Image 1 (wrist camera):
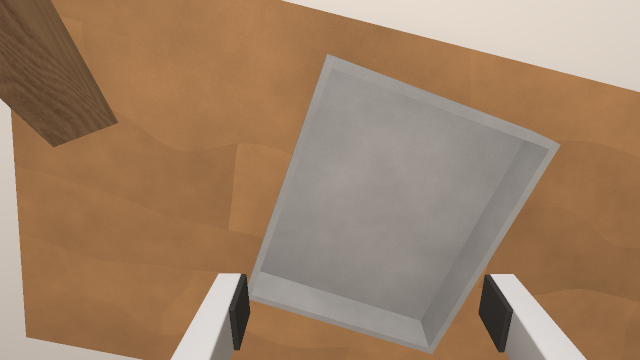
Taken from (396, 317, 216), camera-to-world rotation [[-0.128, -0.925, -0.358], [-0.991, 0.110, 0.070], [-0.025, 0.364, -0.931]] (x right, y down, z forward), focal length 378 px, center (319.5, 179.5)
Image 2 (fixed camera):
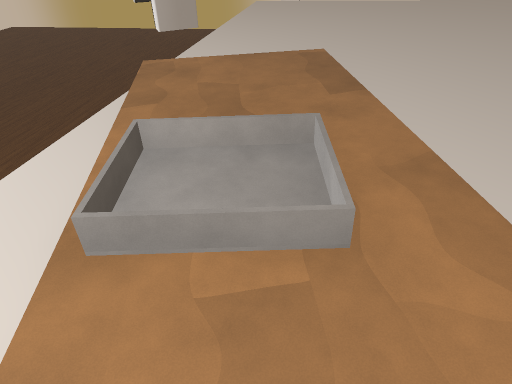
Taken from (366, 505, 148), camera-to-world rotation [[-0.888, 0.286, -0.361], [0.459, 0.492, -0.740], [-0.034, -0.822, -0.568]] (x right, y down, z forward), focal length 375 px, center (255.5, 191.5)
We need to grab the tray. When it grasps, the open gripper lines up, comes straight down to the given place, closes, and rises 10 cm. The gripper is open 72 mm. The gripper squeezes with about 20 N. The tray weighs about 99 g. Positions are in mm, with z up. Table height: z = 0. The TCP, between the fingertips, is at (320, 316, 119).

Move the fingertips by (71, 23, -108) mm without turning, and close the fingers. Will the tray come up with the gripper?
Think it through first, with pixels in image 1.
Open fingertips: (220, 51) and (359, 49)
Their height above the table: 12 mm
Way in: clear.
The fingers overlap it by 16 mm from their tips.
They only catch its edge, so the first finger pushes it aside.
Answer: No
